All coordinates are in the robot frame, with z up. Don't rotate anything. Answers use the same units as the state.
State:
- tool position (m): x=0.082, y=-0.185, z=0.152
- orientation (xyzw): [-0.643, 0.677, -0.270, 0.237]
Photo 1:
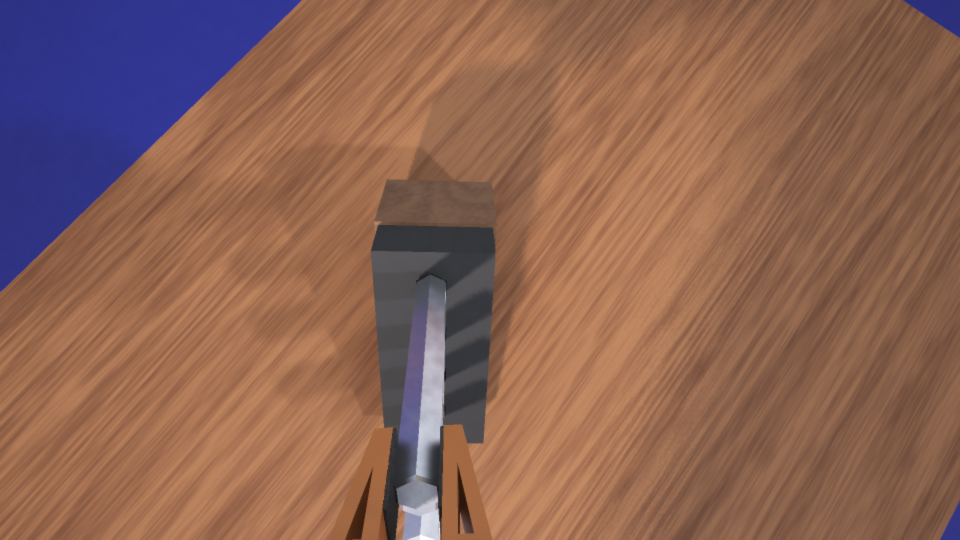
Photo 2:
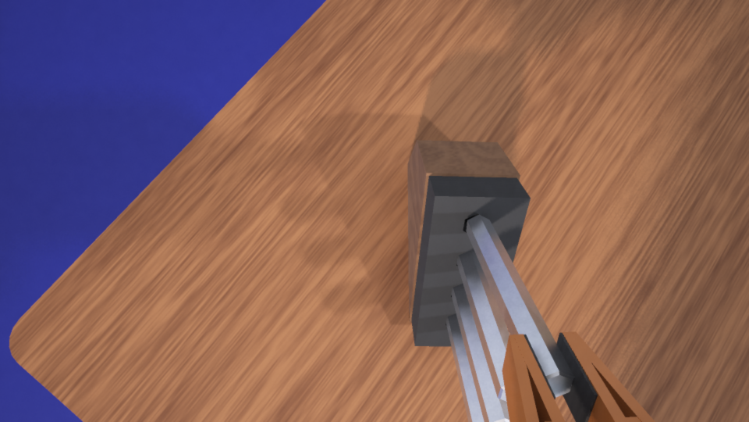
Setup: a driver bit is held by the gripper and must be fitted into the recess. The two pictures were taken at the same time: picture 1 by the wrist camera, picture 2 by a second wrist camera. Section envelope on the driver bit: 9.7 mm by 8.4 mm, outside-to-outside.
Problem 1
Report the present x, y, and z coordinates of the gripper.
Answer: x=0.082, y=-0.185, z=0.152
